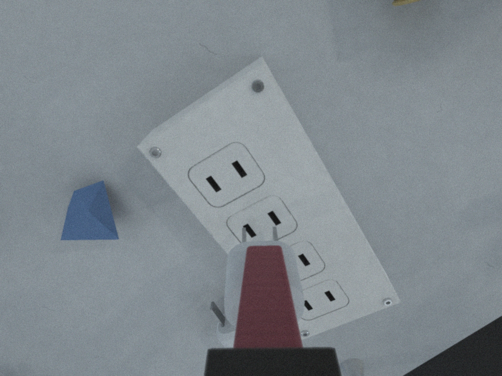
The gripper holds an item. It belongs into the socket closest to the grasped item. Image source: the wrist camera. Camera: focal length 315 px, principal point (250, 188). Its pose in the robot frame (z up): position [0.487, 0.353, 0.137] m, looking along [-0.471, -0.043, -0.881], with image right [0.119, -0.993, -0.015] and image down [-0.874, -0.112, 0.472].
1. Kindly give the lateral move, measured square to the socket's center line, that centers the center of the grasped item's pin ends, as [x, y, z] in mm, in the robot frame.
[0.1, -1.2, 0.0]

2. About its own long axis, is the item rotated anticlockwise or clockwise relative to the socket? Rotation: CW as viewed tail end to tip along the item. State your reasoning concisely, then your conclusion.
Across its tip, its midline runs from (242, 233) to (276, 231)
Matched to the socket, that would run from (245, 239) to (273, 225)
So it's rolled about 30° clockwise
=> Clockwise

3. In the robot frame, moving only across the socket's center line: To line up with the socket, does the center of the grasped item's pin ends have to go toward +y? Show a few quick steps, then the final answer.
Move to the right ≈ 1.2 mm, along [0.15, -0.99, 0.00]
Move further from the camera ≈ 0.1 mm, along [-0.99, -0.15, 0.00]
y: 1.2 × -0.99 + 0.1 × -0.15 = -1.2 mm
=> No

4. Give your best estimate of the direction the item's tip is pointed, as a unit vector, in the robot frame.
[0.01, 0.03, -1.00]

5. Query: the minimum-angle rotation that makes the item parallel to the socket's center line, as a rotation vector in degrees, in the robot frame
[-2, 1, 0]

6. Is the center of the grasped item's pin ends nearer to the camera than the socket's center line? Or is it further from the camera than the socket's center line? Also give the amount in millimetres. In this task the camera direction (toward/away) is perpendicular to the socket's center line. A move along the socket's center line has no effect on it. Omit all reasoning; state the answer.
Nearer, 0.1 mm

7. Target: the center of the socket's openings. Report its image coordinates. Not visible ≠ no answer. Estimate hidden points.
(261, 224)

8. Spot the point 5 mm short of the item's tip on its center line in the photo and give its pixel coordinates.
(259, 240)

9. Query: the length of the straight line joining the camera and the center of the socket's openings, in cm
13.9 cm

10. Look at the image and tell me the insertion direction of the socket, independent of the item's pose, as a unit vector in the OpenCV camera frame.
[0.01, -0.47, 0.88]

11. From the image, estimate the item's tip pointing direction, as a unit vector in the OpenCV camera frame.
[-0.02, -0.49, 0.87]

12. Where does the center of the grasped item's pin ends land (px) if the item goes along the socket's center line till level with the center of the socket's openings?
(259, 224)
